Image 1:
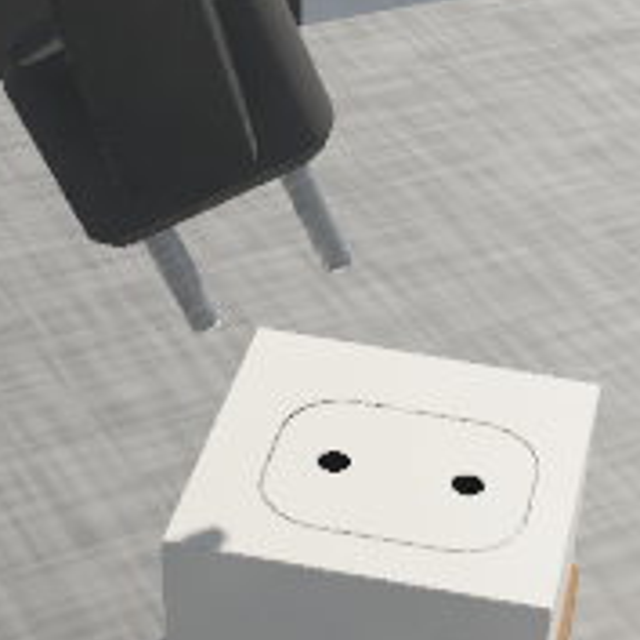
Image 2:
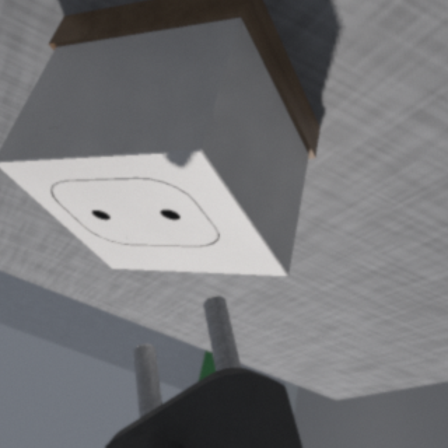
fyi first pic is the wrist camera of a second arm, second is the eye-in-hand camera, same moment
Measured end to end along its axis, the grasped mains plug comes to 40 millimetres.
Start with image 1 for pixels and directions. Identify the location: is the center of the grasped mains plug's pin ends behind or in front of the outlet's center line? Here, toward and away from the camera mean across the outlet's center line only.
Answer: Behind

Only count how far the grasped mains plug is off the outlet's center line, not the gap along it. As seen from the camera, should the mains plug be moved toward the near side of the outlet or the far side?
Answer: near

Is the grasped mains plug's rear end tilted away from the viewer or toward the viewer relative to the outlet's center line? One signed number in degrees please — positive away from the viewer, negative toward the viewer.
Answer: 5

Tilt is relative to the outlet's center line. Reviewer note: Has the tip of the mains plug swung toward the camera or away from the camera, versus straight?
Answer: The tip has swung 5° toward the camera.

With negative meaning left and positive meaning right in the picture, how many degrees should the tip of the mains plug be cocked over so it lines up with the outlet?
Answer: -26°

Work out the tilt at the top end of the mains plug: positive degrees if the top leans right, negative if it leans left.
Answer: -26°

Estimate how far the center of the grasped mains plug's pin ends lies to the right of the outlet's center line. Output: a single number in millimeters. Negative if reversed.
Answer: -17.9

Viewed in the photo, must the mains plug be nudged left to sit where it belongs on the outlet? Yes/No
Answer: No

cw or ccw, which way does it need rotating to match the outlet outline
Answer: cw

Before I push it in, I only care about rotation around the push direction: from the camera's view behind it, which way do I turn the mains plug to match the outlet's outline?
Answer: Clockwise
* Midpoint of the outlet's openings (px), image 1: (400, 473)
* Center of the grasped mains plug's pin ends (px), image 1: (273, 295)
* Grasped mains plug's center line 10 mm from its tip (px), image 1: (239, 228)
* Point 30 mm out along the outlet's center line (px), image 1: (414, 280)
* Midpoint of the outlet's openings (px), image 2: (134, 214)
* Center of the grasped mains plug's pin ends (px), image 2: (178, 325)
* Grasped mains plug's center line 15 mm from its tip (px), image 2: (190, 403)
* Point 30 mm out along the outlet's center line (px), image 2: (87, 346)
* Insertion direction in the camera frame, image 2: [0.22, -0.77, 0.60]
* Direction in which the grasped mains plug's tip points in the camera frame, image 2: [-0.20, -0.65, 0.74]
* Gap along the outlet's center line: 23.8 mm
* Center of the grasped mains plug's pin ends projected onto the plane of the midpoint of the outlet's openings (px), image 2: (207, 217)
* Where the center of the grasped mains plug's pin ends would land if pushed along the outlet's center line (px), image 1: (273, 446)

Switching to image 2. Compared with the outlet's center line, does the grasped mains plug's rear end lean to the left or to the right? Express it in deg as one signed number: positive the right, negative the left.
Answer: 21
